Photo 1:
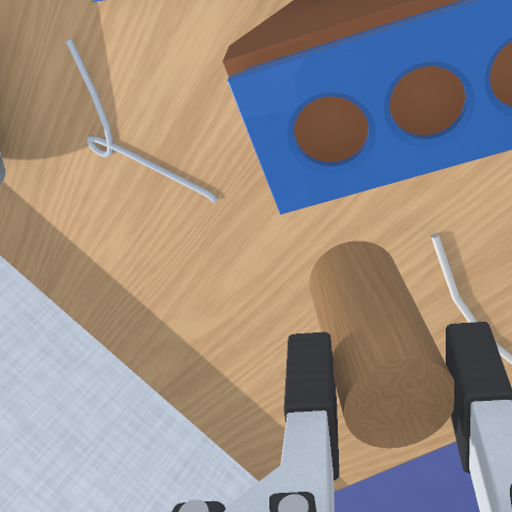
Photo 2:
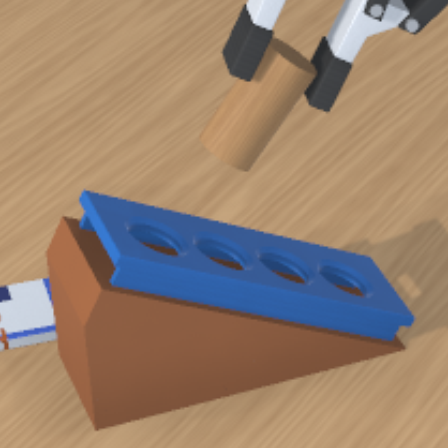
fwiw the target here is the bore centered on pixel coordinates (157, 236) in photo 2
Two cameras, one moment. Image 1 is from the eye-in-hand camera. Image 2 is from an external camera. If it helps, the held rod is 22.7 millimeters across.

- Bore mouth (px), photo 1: [331, 134]
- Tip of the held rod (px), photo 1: [353, 279]
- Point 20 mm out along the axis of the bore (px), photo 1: [332, 162]
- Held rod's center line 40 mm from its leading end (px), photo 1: [394, 387]
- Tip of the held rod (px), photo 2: [224, 152]
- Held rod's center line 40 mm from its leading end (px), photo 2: [284, 65]
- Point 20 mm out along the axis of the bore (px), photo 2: [177, 193]
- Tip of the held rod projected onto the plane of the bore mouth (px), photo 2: [171, 262]
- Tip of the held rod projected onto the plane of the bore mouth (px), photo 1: [345, 188]
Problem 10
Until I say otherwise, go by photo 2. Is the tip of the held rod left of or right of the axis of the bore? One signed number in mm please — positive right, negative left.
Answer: 9.0
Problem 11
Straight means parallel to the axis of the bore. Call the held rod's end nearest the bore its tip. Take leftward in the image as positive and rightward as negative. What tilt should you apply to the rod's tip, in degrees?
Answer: -8.4°
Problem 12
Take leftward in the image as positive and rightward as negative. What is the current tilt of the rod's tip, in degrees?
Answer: 8.4°
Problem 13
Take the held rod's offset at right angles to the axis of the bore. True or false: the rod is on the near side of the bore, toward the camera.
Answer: True
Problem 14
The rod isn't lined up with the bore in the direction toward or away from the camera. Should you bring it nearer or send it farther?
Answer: Farther
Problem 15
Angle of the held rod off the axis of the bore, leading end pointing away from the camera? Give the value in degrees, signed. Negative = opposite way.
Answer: -4.0
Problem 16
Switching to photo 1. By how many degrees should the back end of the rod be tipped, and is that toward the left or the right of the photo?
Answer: 9.2°, toward the left.
